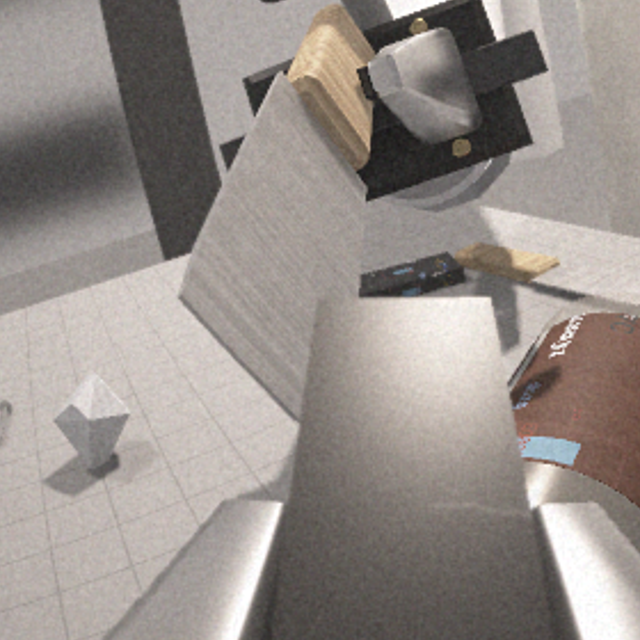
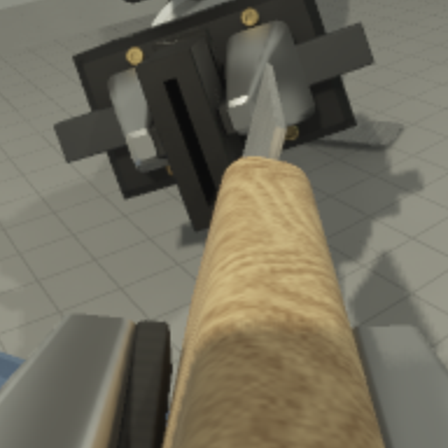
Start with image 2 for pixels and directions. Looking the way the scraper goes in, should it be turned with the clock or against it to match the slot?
Against it
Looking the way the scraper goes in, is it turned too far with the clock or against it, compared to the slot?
With it
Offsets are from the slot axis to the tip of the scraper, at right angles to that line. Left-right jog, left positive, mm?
12.0 mm
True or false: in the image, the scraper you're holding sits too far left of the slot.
False
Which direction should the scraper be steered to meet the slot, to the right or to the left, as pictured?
It should be steered to the left.
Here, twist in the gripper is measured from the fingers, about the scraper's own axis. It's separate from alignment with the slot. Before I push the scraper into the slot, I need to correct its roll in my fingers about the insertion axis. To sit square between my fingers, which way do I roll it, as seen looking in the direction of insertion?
Counterclockwise
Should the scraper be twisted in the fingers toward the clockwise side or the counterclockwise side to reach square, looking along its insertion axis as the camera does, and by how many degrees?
the counterclockwise side, 12 degrees
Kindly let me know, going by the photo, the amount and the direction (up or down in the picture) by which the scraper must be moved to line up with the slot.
Down, 5.2 mm
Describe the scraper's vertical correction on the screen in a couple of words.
Move it down
